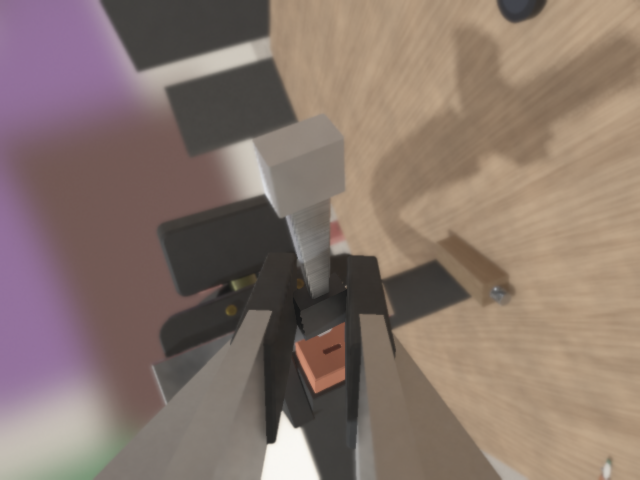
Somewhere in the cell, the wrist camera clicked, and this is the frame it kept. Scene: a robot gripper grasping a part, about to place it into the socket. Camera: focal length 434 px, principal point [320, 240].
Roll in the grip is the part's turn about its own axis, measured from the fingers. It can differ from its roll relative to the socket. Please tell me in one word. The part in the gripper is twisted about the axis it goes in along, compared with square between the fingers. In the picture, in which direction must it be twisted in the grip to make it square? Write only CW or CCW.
CW
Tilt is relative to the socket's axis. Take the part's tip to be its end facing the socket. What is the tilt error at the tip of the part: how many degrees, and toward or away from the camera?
5° away from the camera
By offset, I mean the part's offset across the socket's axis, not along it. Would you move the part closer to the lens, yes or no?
No
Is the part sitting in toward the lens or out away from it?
in
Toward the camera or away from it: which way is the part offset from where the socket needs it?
Toward
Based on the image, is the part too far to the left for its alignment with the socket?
Yes
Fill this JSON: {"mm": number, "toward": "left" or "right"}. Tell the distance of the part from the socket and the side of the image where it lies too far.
{"mm": 2.0, "toward": "left"}
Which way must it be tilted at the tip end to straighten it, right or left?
left
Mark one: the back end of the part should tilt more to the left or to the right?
right
